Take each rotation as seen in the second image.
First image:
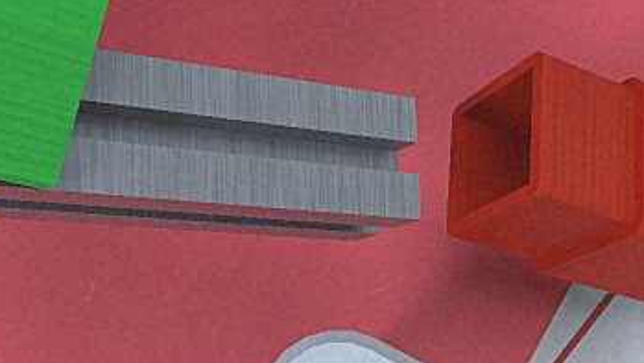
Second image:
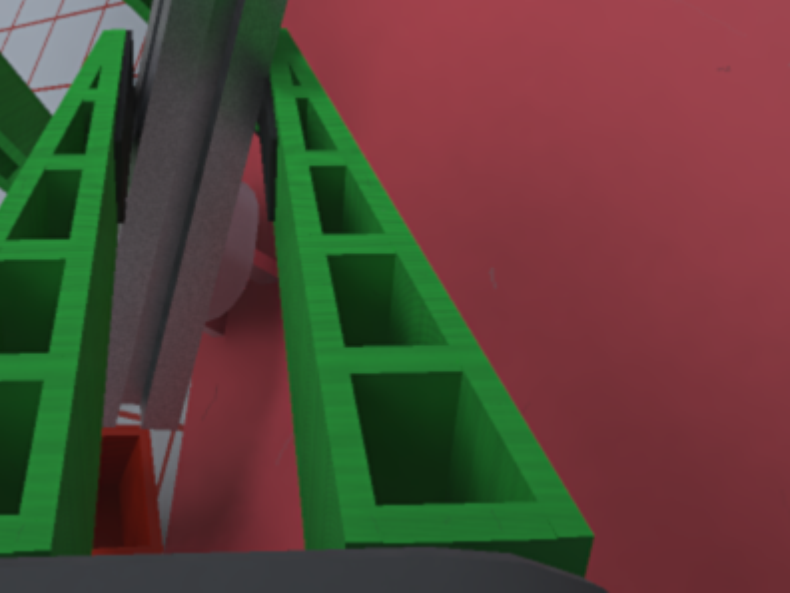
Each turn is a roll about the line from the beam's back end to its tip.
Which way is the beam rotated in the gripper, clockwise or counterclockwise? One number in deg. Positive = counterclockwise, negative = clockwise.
6
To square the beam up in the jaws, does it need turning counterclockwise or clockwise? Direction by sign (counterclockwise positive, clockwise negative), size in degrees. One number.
-6
